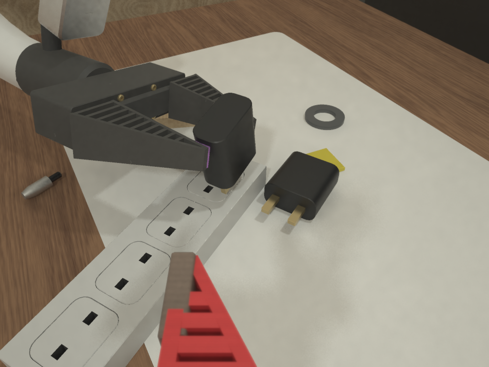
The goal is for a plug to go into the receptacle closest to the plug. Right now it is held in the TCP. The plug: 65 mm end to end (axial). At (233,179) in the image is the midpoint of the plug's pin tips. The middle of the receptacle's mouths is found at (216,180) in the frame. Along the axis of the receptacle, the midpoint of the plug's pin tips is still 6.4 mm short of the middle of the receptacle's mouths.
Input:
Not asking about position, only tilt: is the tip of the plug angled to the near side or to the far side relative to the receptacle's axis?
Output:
Far side
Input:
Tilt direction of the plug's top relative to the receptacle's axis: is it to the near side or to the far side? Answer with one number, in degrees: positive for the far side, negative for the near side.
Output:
-10
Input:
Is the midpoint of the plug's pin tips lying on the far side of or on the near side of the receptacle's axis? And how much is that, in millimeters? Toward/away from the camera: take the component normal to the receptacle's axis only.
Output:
7 mm to the near side
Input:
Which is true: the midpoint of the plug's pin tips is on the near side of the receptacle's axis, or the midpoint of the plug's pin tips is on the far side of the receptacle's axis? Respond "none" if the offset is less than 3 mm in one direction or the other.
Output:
Near side
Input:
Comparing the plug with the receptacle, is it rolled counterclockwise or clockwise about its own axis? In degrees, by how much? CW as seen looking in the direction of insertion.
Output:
0°
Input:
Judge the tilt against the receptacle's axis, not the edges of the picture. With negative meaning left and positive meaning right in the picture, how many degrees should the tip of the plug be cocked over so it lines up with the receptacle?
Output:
-5°
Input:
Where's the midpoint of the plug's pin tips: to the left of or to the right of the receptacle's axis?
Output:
Right
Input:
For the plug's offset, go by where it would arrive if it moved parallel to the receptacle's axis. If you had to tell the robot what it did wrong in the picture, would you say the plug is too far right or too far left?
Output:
I'd say it's too far right.
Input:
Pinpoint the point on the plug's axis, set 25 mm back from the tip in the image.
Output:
(229,158)
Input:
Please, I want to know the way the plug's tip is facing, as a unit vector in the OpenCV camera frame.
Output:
[0.07, 0.60, 0.80]
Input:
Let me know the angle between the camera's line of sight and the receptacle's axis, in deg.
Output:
48
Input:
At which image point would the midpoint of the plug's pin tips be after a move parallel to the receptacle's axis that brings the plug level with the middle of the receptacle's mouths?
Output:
(233,186)
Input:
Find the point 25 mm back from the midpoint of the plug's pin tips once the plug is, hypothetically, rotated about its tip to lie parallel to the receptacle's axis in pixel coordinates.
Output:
(232,153)
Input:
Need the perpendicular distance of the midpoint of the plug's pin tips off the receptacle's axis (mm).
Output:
15
